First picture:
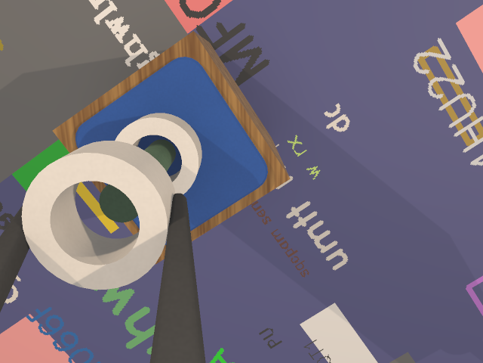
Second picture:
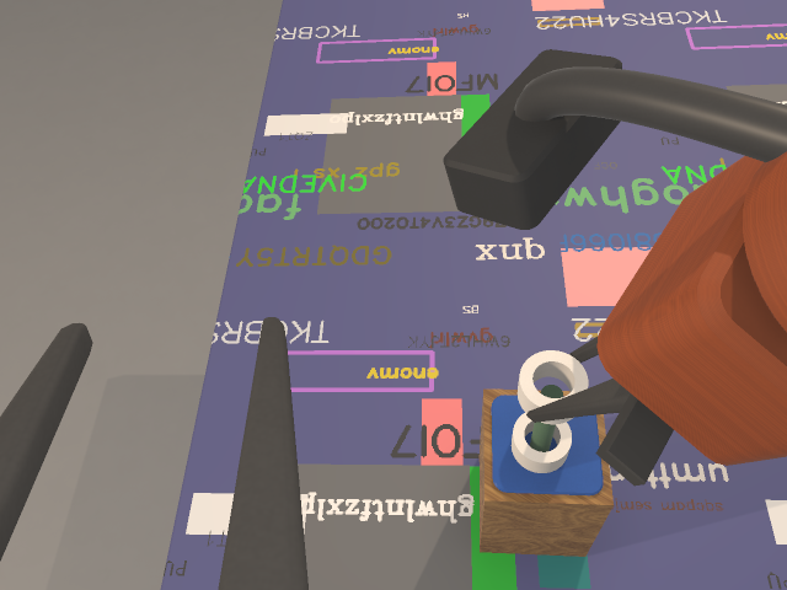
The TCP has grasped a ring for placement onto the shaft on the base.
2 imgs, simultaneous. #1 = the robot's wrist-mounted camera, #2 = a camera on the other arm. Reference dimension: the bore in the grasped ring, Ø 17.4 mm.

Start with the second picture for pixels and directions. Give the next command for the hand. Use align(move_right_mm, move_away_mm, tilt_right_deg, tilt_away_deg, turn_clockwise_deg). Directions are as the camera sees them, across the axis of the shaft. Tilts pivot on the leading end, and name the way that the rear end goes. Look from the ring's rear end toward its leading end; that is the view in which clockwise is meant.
align(0.7, 1.0, 0, 0, 0)
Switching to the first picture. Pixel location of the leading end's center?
(114, 202)
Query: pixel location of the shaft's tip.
(120, 202)
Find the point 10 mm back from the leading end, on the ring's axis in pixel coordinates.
(100, 217)
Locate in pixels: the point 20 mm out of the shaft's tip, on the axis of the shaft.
(93, 234)
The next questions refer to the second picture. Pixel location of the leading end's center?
(550, 394)
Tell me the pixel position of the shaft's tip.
(552, 394)
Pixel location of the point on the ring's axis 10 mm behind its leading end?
(552, 384)
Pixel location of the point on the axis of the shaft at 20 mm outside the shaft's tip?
(557, 372)
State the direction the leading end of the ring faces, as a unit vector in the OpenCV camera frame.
[0.07, 0.56, 0.82]
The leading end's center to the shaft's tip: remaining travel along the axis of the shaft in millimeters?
1 mm
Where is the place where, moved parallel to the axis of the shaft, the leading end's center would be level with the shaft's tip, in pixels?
(549, 396)
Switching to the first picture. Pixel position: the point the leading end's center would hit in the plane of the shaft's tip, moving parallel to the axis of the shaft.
(115, 200)
